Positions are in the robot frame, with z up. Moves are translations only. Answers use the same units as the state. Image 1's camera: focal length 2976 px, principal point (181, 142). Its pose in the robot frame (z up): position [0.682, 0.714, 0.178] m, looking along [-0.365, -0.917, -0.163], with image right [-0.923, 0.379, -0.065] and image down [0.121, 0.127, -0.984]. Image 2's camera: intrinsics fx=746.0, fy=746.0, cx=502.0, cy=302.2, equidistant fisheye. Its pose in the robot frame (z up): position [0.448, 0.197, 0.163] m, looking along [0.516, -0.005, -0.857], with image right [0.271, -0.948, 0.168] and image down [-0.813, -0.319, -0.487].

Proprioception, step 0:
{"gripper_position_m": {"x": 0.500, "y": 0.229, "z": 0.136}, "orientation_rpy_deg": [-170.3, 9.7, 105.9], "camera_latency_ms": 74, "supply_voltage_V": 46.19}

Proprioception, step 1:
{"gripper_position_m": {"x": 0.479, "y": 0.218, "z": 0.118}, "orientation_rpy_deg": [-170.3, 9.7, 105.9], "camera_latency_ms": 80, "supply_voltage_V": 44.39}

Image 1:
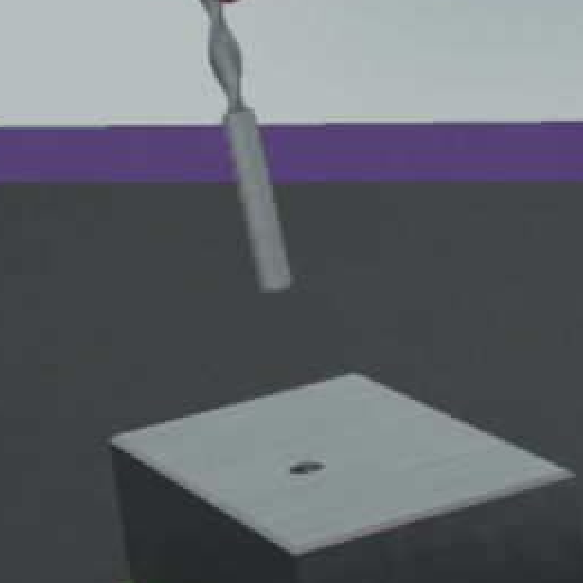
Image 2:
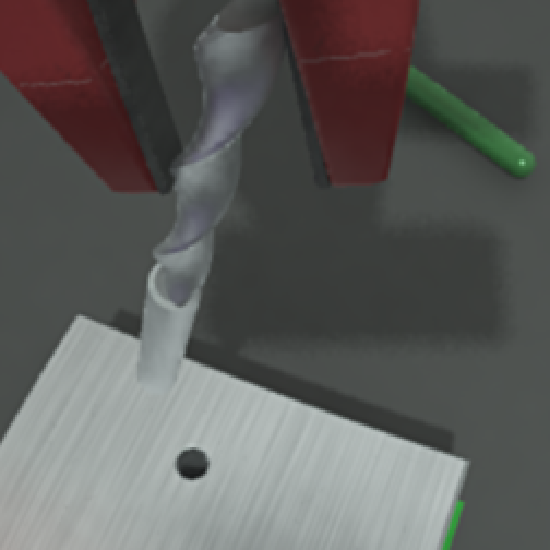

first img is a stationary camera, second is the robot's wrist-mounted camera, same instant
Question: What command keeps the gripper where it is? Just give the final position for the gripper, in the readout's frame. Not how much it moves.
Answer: {"x": 0.479, "y": 0.218, "z": 0.118}
